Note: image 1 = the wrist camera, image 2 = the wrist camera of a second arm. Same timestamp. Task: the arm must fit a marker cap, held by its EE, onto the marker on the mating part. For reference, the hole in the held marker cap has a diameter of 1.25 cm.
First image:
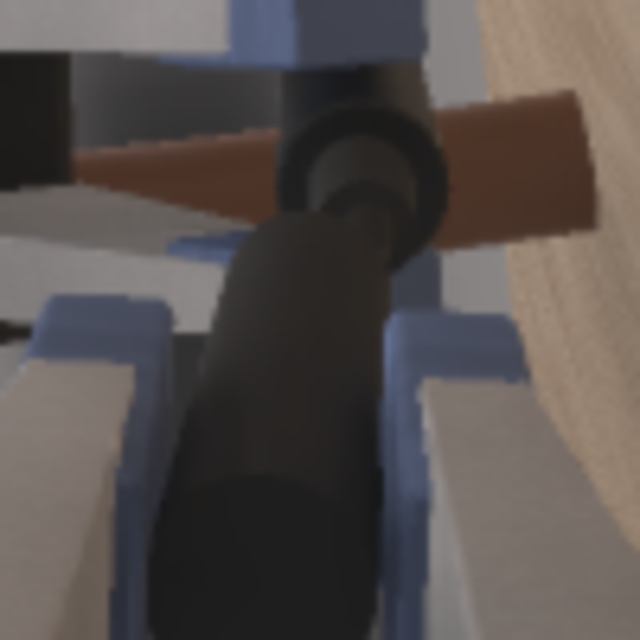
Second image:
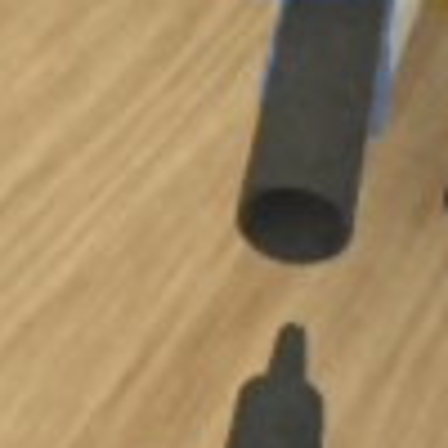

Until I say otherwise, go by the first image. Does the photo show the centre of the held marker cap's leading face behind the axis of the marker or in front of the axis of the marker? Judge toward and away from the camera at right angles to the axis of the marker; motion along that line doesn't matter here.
In front
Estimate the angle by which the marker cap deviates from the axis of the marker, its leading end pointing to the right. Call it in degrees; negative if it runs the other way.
+2.9
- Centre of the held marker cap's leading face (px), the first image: [307, 292]
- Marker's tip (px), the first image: [368, 263]
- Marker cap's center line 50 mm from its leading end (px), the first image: [266, 545]
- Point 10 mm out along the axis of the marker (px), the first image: [371, 297]
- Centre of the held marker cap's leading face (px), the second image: [293, 225]
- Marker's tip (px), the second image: [292, 333]
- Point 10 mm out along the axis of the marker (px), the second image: [302, 272]
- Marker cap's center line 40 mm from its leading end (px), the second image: [331, 24]
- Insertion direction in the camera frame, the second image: [-0.15, 0.54, -0.83]
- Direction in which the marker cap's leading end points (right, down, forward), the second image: [-0.16, 0.58, -0.80]
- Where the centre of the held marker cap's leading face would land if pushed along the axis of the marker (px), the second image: [281, 297]
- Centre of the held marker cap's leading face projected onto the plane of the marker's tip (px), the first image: [307, 251]
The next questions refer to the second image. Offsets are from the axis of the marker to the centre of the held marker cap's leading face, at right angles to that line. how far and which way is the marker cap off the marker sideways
2 mm left
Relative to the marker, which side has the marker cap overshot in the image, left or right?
Left
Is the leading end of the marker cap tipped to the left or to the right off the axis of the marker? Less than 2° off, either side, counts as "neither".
neither
